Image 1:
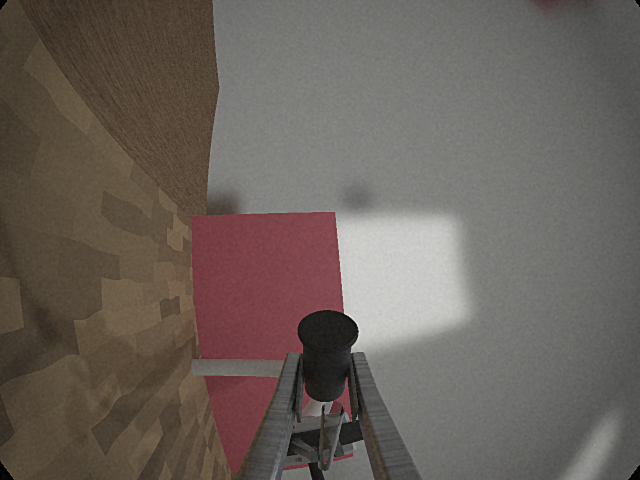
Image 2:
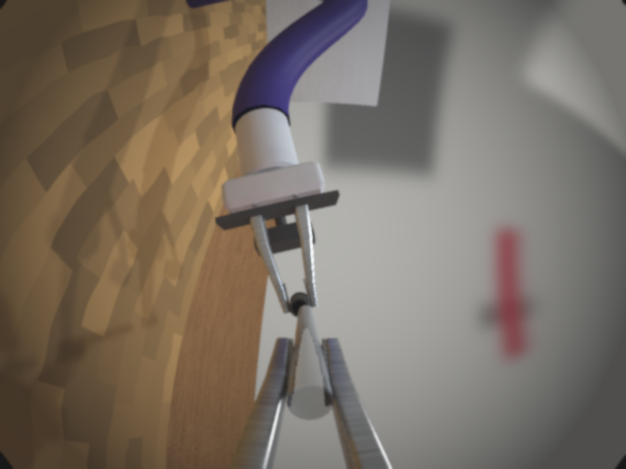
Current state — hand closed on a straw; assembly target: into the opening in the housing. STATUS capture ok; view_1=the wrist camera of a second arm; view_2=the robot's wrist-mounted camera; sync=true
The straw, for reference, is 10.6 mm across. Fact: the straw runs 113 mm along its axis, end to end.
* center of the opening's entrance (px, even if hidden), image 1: [324, 386]
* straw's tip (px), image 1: [333, 409]
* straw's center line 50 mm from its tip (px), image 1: [328, 442]
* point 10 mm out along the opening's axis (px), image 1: [323, 398]
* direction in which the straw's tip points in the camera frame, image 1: [0.02, -0.93, -0.37]
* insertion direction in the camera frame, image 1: [0.02, -0.93, -0.37]
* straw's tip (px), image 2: [305, 312]
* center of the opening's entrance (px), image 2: [299, 307]
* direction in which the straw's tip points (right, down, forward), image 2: [-0.04, 0.15, 0.99]
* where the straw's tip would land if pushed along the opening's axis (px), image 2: [305, 307]
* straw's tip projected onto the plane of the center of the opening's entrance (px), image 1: [336, 384]
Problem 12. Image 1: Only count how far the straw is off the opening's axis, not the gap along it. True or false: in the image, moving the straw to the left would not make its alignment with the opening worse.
True
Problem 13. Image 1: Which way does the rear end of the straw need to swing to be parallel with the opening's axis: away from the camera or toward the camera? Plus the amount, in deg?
0°
